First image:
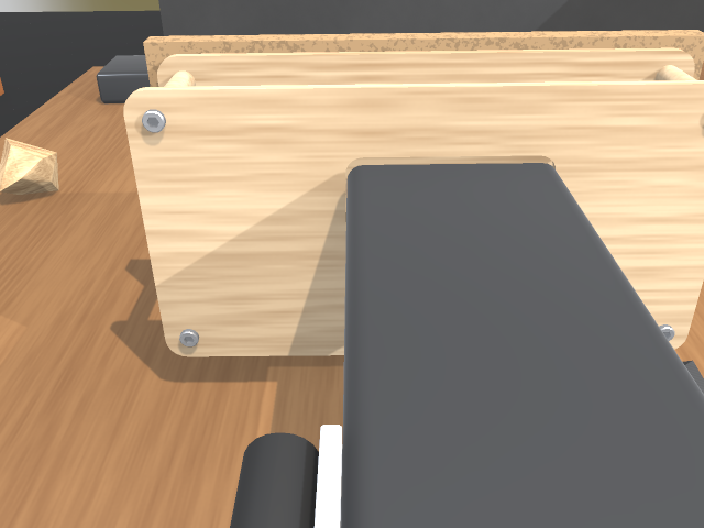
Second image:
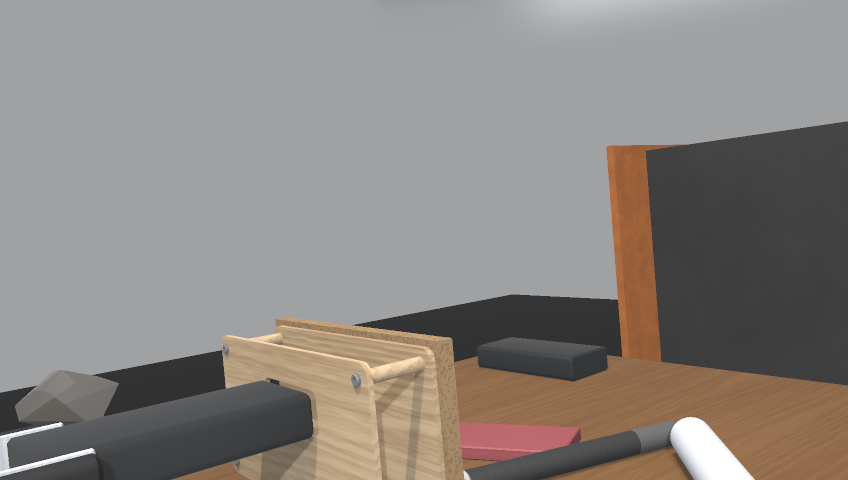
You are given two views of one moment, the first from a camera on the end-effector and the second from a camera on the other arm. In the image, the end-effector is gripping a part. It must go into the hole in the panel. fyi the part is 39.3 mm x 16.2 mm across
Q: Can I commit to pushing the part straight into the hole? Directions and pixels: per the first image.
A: Yes. It's lined up and straight, so push it straight in.
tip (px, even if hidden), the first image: x=449, y=201
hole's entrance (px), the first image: x=448, y=197
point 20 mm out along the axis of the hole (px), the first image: x=462, y=246
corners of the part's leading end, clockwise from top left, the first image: x=353, y=168, x=550, y=166, x=540, y=231, x=354, y=234
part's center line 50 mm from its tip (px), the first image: x=495, y=361
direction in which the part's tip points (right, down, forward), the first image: [0.00, -0.51, 0.86]
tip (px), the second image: x=287, y=407
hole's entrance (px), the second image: x=290, y=406
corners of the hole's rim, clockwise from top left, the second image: x=264, y=376, x=315, y=391, x=319, y=439, x=268, y=419
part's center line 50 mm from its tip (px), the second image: x=148, y=443
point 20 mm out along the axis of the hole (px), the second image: x=238, y=419
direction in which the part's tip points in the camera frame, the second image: [0.78, -0.09, 0.62]
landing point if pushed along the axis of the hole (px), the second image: x=290, y=406
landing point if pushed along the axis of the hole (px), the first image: x=448, y=198
